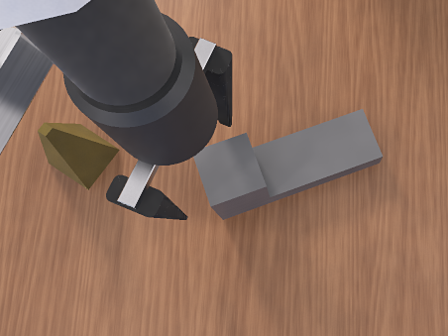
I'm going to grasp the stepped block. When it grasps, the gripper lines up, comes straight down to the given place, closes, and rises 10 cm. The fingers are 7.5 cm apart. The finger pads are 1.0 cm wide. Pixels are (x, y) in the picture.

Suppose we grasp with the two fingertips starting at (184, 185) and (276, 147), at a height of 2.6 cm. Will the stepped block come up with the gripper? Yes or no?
Yes
